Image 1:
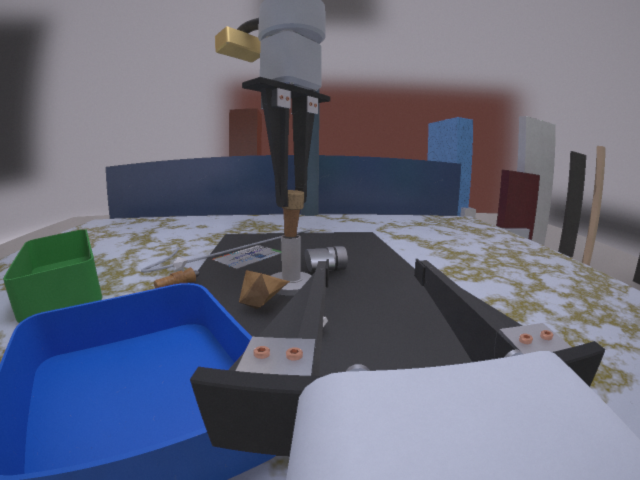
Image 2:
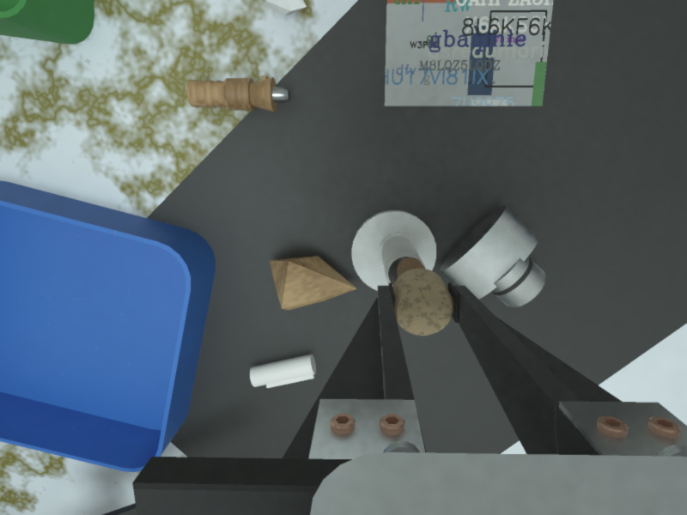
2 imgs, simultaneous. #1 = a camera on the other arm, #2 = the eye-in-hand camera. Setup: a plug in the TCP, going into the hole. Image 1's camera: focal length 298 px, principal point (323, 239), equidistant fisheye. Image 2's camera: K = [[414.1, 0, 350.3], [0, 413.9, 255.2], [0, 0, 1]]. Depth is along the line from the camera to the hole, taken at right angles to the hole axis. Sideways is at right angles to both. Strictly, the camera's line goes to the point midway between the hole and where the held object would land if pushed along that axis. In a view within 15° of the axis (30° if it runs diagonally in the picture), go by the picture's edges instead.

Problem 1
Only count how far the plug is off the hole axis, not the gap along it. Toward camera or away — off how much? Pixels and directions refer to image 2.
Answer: 1 mm toward the camera.
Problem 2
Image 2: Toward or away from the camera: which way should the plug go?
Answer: Away from the camera
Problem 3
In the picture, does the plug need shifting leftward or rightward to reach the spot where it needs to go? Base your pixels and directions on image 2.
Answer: It needs shifting leftward.
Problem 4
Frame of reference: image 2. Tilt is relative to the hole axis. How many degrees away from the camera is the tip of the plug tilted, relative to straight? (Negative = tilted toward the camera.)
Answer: -4°
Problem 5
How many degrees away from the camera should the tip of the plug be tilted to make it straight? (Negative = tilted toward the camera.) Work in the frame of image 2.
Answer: 4°
